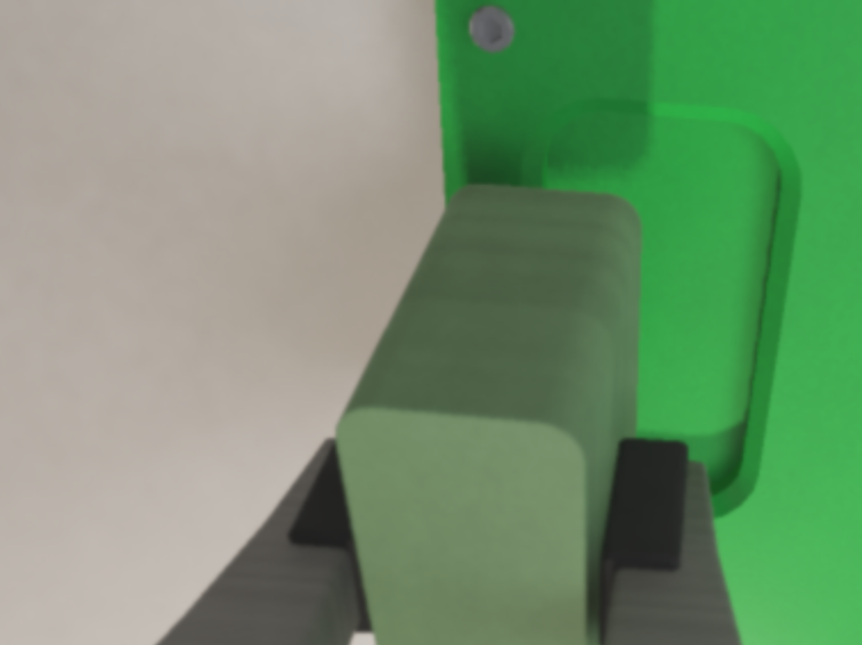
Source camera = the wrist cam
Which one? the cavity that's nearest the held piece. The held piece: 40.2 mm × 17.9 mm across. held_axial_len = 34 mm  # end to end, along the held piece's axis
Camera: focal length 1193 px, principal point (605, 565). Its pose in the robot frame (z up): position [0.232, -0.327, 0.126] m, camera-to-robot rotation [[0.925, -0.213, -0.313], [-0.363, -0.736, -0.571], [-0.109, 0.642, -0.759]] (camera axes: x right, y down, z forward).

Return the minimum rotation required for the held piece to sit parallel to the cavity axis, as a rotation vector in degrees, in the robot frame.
[-2, 3, 0]
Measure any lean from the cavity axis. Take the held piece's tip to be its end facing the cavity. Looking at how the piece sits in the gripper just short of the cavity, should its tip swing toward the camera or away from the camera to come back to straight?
Its tip should swing 3.6° away from the camera.
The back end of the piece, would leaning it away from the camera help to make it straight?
No
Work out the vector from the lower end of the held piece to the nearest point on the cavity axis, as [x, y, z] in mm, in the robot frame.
[7.4, -5.7, 0.0]
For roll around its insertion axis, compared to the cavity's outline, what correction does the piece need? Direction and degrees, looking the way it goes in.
Clockwise 1.7°
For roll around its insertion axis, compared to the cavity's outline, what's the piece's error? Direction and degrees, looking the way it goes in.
Counterclockwise 1.7°
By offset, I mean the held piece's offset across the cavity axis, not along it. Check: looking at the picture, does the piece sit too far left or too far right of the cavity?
Too far left
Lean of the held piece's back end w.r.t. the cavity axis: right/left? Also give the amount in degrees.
1.2° left
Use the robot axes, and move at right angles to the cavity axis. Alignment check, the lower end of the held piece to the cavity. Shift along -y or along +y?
-y
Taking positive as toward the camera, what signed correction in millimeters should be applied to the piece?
-0.9 mm
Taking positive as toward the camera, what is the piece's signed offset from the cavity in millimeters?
+0.9 mm
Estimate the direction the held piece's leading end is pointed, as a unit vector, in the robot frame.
[0.05, 0.04, -1.00]
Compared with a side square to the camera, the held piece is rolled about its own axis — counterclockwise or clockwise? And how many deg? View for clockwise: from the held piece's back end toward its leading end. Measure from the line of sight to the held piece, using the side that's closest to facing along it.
15.7° counterclockwise
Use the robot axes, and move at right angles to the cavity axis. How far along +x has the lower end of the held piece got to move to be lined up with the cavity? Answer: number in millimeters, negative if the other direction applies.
7.4
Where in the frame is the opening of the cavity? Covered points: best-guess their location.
(649, 336)
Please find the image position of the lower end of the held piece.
(549, 377)
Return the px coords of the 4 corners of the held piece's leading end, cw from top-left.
(444, 181), (643, 194), (634, 534), (476, 519)
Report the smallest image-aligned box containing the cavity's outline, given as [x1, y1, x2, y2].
[539, 113, 790, 514]
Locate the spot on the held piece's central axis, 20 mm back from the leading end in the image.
(510, 506)
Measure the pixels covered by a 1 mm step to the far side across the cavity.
8.1
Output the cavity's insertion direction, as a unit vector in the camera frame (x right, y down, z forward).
[0.11, -0.64, 0.76]
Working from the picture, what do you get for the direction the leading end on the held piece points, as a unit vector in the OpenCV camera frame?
[0.14, -0.68, 0.72]
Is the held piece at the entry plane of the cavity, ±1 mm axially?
No
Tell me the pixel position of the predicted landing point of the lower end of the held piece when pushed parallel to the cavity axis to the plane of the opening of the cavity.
(568, 310)
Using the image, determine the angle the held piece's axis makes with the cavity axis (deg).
3.8
